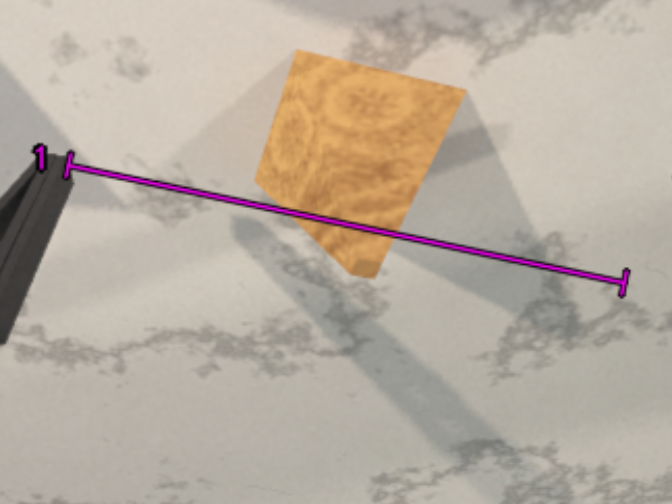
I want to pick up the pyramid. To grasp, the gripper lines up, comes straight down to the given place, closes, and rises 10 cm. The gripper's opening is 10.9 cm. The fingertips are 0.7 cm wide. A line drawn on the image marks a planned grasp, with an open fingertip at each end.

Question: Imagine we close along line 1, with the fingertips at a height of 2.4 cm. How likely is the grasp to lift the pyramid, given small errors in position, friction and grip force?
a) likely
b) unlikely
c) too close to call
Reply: a
